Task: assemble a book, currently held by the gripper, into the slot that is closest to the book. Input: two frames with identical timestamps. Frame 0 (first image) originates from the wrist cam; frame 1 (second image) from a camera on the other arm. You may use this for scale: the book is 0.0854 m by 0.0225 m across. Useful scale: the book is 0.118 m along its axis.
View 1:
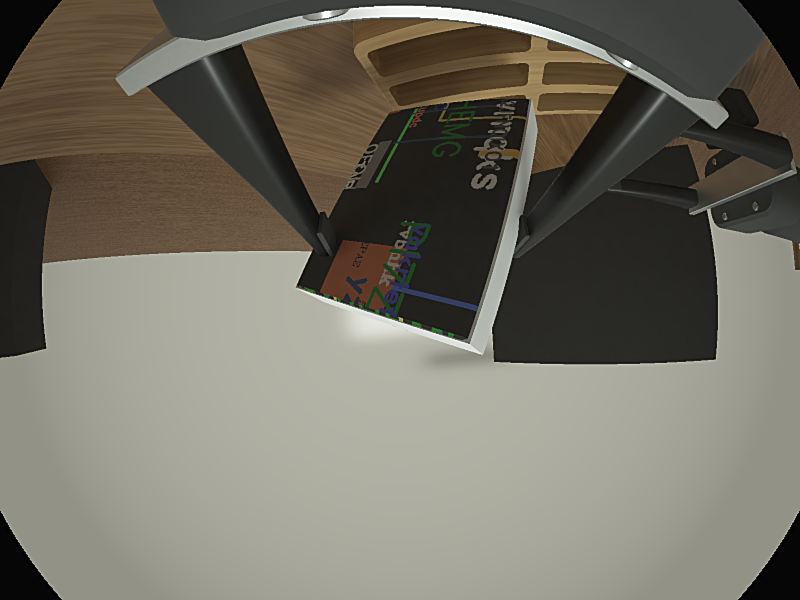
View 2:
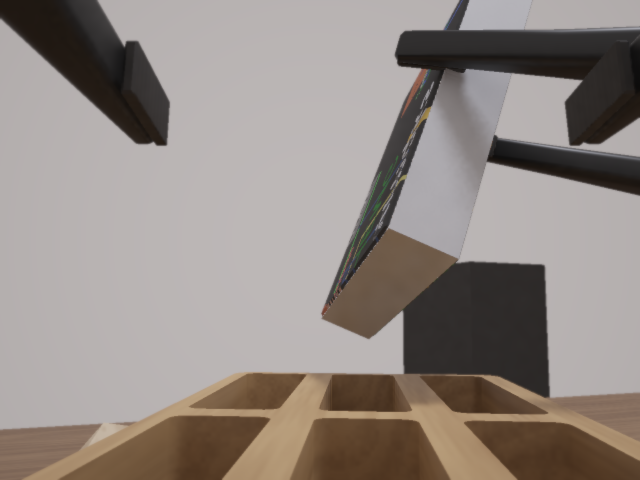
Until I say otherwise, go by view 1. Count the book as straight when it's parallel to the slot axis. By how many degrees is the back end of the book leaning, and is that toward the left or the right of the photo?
22°, toward the left.
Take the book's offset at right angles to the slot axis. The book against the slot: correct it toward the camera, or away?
away
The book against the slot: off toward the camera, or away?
toward the camera
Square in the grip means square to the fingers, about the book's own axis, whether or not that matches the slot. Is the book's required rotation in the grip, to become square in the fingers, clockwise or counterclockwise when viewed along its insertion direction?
Clockwise
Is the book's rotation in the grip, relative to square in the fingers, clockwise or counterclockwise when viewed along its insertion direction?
Counterclockwise
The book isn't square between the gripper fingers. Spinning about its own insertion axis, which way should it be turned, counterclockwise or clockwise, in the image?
clockwise
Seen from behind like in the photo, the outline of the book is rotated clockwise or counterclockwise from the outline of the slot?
counterclockwise
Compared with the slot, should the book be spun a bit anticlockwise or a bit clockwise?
clockwise
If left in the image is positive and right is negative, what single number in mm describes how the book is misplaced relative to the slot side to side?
+6 mm
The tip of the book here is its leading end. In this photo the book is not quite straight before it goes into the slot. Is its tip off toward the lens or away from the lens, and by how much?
Away from the lens, 20°
